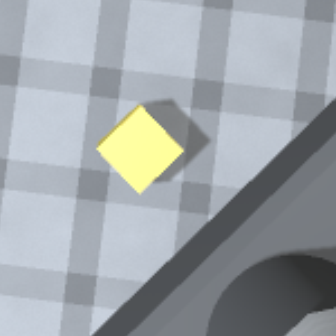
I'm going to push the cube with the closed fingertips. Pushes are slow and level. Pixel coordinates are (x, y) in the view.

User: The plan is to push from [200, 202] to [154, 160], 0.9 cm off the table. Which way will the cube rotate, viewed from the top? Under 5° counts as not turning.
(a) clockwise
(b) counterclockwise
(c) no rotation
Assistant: c
